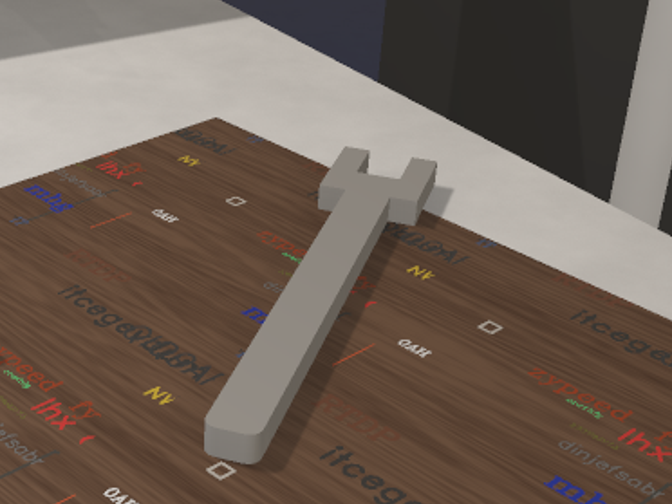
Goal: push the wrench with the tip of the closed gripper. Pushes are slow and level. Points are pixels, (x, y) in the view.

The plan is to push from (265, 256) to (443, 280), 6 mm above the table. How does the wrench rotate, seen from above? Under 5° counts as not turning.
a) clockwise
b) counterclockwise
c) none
a
